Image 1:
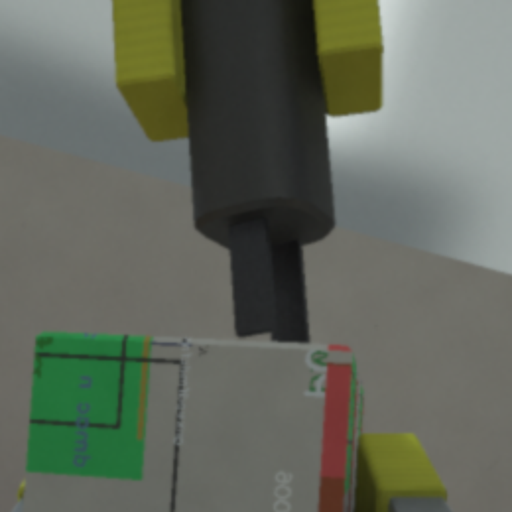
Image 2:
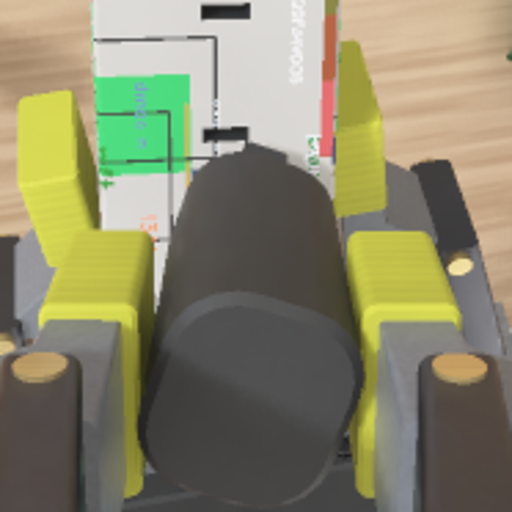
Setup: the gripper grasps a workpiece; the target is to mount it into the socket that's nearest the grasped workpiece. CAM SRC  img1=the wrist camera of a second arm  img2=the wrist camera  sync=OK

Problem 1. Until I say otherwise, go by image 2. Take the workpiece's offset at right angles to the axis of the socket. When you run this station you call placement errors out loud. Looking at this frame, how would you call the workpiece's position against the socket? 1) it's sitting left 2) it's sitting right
2
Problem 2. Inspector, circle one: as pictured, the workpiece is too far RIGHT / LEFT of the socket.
Right
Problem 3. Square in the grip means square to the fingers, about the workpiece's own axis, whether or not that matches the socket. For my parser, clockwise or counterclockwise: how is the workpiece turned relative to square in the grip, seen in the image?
clockwise
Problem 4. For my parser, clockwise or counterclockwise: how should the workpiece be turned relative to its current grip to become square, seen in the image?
counterclockwise
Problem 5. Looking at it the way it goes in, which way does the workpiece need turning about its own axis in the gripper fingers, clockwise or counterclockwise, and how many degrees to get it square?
19° counterclockwise
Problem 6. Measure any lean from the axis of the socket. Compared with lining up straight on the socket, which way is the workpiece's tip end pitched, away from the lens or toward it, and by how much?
Away from the lens, 7°
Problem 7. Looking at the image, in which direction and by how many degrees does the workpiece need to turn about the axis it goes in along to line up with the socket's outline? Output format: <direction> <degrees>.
counterclockwise 19
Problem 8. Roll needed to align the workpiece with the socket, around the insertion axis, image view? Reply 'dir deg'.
ccw 19
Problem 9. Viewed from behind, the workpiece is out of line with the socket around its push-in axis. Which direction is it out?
Clockwise
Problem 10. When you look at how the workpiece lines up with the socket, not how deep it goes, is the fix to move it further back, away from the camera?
No
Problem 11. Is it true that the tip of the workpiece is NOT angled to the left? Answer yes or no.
yes
